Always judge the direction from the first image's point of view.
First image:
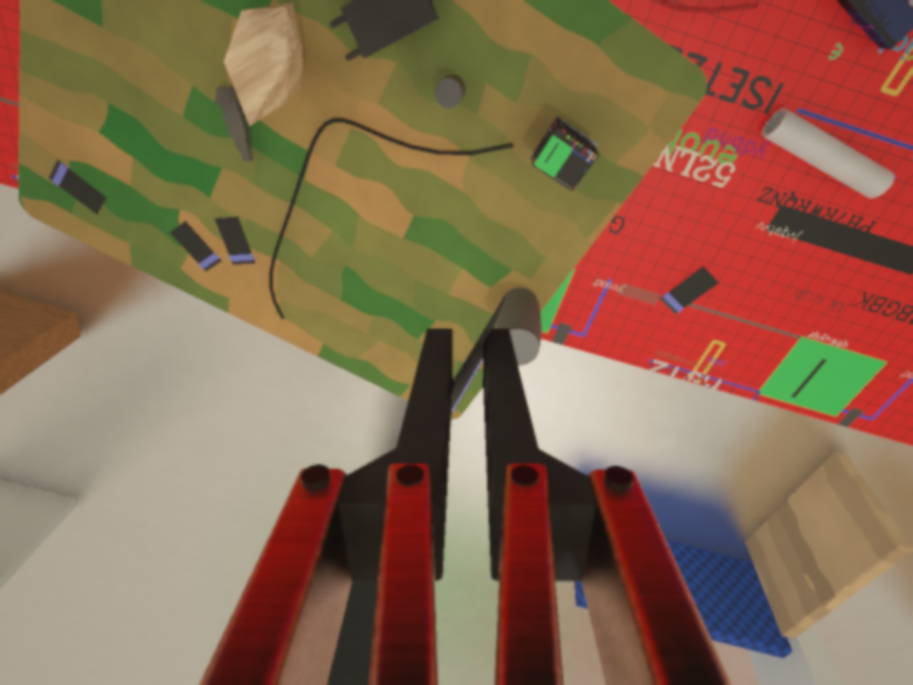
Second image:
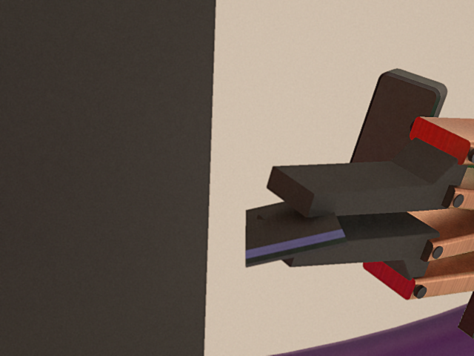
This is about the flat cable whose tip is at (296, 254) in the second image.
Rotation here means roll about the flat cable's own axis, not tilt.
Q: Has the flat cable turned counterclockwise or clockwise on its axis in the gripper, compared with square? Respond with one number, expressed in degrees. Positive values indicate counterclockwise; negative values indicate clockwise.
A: -29
